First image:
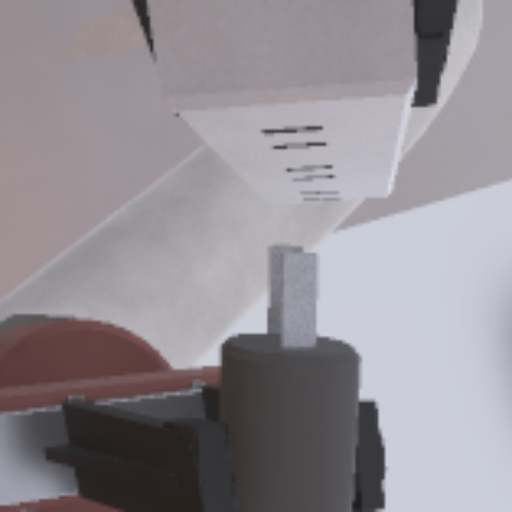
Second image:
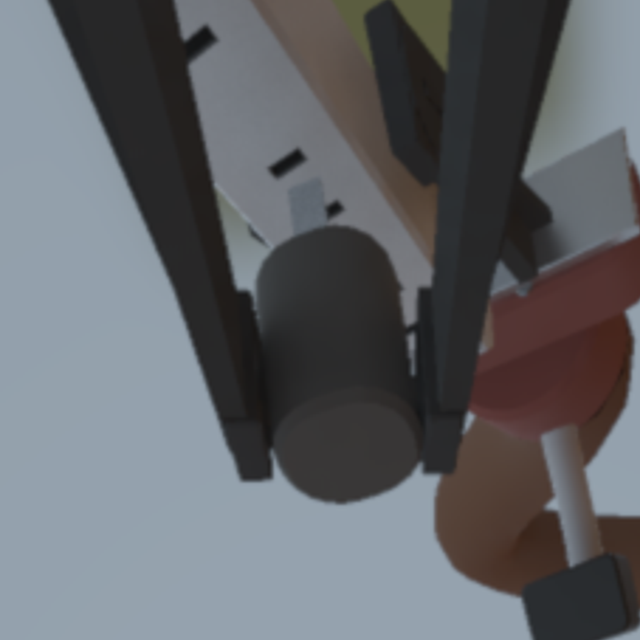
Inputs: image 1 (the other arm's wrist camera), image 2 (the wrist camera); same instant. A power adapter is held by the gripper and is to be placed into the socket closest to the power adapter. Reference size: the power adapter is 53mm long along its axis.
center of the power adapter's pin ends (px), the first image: (293, 248)
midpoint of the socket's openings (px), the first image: (311, 173)
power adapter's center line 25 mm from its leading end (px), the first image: (289, 385)
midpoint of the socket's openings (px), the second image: (307, 190)
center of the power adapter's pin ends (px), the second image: (317, 219)
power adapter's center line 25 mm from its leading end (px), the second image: (332, 326)
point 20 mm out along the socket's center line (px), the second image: (314, 288)
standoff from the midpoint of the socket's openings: 11.8 mm
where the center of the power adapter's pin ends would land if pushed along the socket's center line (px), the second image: (313, 159)
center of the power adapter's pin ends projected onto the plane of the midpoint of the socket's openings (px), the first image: (286, 178)
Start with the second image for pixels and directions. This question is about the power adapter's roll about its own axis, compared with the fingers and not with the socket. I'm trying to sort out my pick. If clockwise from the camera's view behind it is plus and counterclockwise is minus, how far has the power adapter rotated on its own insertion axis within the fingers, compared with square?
-17°
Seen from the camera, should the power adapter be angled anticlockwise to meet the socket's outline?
Yes
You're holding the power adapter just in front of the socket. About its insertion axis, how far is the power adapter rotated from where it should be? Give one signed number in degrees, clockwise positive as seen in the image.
+15°
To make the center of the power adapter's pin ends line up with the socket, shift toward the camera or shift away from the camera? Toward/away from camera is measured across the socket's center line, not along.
away
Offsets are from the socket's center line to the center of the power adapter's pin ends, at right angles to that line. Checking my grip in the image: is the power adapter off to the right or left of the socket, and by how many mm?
Right, 1.6 mm
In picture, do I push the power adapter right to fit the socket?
No
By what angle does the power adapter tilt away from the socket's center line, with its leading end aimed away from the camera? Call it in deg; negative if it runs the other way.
11
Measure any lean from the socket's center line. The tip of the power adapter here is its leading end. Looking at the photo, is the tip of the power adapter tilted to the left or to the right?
To the left.
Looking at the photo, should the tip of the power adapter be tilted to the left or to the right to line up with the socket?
To the right.
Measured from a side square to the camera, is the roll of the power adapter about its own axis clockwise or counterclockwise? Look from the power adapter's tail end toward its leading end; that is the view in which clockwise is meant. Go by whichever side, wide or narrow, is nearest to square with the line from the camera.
counterclockwise
